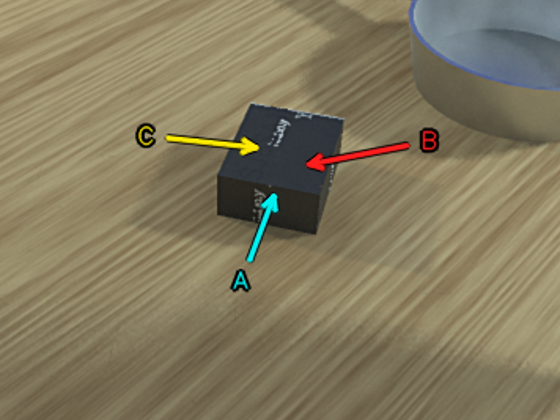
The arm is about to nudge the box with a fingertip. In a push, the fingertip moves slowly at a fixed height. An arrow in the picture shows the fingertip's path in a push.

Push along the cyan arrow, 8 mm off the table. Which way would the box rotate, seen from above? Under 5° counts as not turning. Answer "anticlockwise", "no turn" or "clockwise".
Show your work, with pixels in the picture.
The push goes from (249, 259) to (273, 196).
In the picture, it goes mostly up.
The center of mass is at (281, 165). Projected to the push's height, it's at (281, 174).
The push's line passes through the center of mass.
Pushing up, through the center of mass, slides it with almost no turn.
Answer: no turn
